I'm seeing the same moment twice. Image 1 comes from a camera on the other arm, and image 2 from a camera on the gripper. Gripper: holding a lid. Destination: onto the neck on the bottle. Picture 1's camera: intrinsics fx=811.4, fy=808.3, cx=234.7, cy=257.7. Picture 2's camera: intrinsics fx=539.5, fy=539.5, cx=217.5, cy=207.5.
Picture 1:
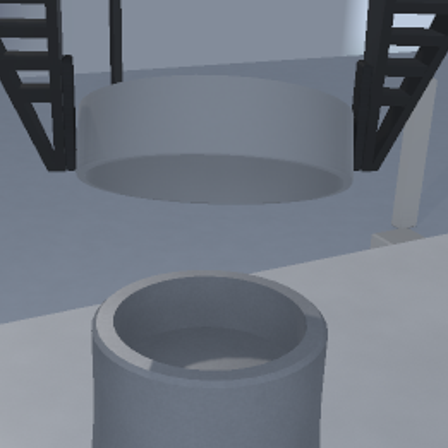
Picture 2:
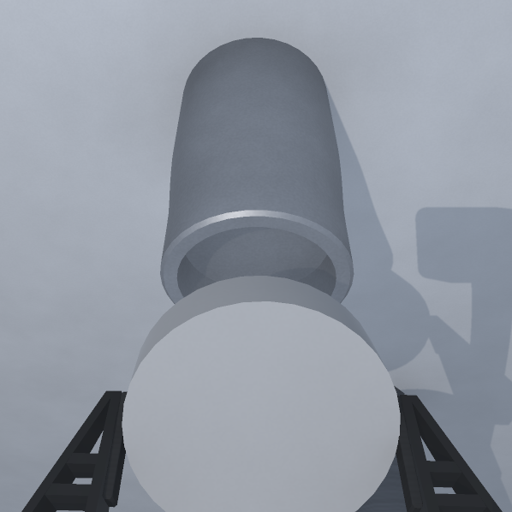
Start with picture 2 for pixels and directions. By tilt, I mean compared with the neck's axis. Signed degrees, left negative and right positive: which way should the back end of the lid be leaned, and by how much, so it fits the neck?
-3°
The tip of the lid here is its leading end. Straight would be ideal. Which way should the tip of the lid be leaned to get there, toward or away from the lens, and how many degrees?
Toward the lens, 29°
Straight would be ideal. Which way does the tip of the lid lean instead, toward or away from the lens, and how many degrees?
Away from the lens, 29°
